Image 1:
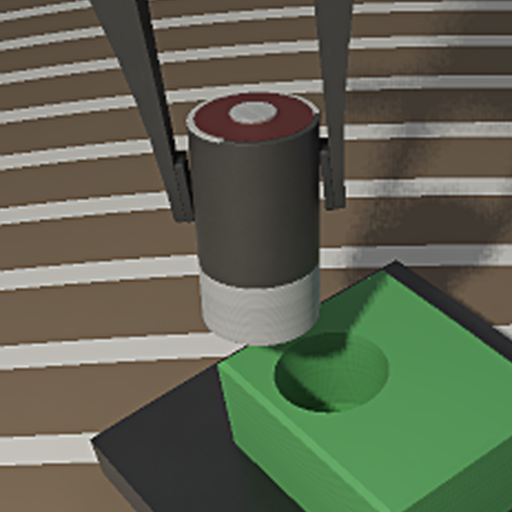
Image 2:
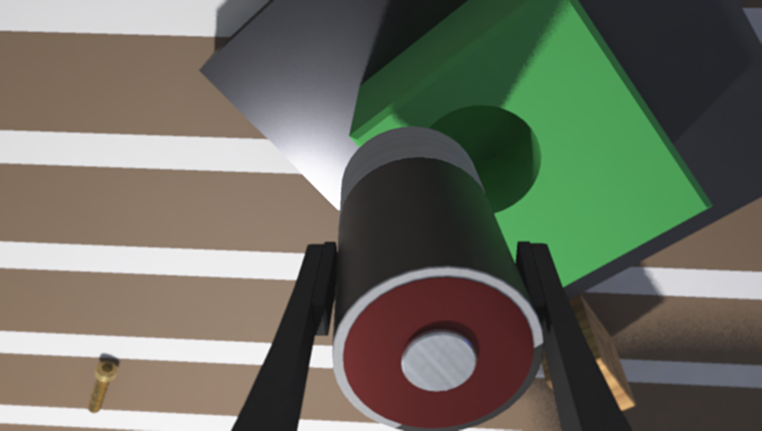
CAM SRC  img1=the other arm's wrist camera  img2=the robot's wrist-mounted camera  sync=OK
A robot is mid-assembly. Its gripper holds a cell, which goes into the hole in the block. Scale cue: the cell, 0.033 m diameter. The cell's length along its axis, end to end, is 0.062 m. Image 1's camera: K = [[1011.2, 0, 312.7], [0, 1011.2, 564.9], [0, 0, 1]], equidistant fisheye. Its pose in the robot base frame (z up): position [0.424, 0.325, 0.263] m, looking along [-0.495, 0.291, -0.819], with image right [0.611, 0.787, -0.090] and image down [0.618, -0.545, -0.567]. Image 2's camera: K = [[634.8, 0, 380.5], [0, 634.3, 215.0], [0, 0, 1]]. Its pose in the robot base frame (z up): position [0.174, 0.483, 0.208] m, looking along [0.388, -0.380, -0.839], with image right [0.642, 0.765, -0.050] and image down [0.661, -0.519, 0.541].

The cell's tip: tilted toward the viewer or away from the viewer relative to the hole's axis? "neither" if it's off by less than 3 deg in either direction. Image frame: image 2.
Away

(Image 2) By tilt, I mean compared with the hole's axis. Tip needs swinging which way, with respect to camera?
Toward the camera.

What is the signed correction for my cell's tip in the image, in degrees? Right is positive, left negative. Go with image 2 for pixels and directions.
5.5°

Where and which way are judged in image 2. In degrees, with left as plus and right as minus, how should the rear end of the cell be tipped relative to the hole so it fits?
+5.5°

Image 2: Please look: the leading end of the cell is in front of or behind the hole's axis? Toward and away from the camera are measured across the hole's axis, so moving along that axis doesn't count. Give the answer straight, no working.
In front
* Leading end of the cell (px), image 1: [261, 311]
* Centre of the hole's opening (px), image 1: [331, 370]
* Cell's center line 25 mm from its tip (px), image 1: [258, 236]
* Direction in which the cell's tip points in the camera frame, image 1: [0.00, 0.64, 0.77]
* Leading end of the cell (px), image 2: [409, 191]
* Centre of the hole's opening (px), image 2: [477, 163]
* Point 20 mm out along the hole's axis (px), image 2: [483, 202]
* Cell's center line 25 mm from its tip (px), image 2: [418, 242]
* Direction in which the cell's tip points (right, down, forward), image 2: [-0.03, -0.46, 0.89]
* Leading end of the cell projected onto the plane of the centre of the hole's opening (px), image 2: [410, 150]
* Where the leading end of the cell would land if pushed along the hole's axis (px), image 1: [270, 365]
